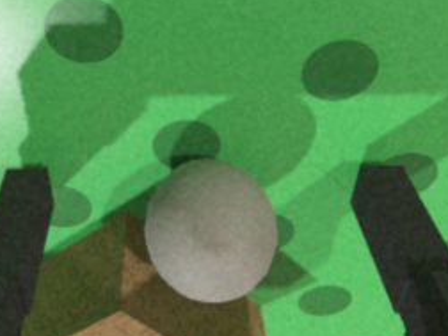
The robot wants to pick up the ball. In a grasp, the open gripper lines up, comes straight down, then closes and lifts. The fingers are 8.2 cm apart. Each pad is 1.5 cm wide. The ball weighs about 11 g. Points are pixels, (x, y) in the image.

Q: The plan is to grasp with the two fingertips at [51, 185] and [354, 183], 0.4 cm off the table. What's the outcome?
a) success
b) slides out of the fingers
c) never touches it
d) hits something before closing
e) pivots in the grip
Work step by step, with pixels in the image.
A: Way in: clear.
The fingers overlap it by 2.9 cm from their tips.
Width at the pads: 3.2 cm
Once gripped, the pads press on it head-on.
Weight: about 11 g
Center of mass: [210, 226], 0.1 cm horizontally from the middle of where it's gripped
The pads can hold that.
Answer: a
